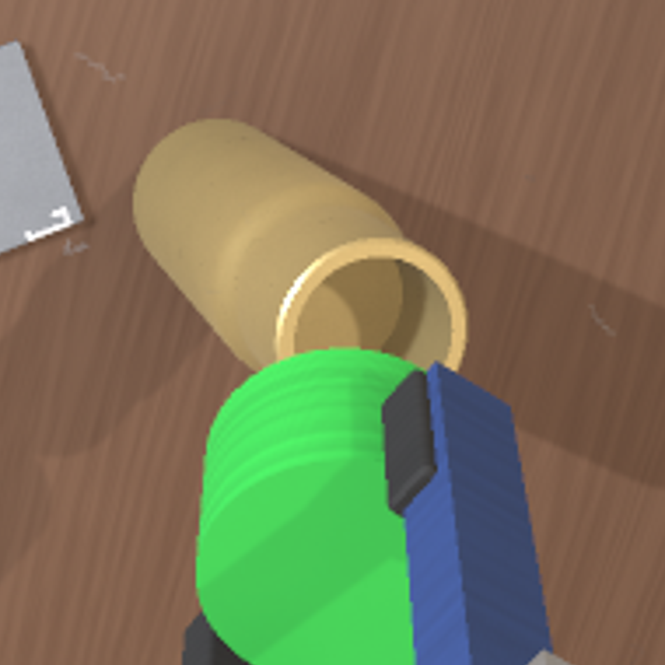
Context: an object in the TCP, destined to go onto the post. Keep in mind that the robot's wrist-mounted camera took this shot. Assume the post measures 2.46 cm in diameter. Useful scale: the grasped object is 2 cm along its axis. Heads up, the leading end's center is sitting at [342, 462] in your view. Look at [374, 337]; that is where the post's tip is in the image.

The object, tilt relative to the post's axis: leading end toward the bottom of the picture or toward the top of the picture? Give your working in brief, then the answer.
Leading end at [342, 462]
20 mm back along its center line: [345, 577]
If it were straight, that would be at [399, 528]
The difference has a component of 49.0 px toward the bottom of the picture
At about 9.06 px/mm, that's 49.0 / 9.06 = 5.4 mm
Its back end leans asin(5.4 / 20) = 16° that way, so its leading end points toward the top of the picture
So: Up

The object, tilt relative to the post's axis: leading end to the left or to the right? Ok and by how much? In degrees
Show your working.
Leading end at [342, 462]
20 mm back along its center line: [345, 577]
If it were straight, that would be at [399, 528]
The difference has a component of 50.0 px to the left
At about 9.49 px/mm, that's 50.0 / 9.49 = 5.3 mm
Its back end leans asin(5.3 / 20) = 15° that way, so its leading end points to the right
So: Right, 15°

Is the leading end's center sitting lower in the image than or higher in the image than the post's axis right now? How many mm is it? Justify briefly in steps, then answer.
Leading end at [342, 462], post at [374, 337]
Gap along the axis ≈ 17.9 mm
Pushed straight on, it lands at [299, 413]
Its miss has a component of 68.7 px toward the bottom of the picture
Scale that way ≈ 7.89 px/mm
Offset = 68.7 / 7.89 = 8.7 mm
So: Lower, 8.7 mm
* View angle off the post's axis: 24°
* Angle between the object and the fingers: 0°
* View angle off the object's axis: 36°
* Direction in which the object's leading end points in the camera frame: [-0.02, -0.54, 0.84]
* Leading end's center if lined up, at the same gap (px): [423, 380]
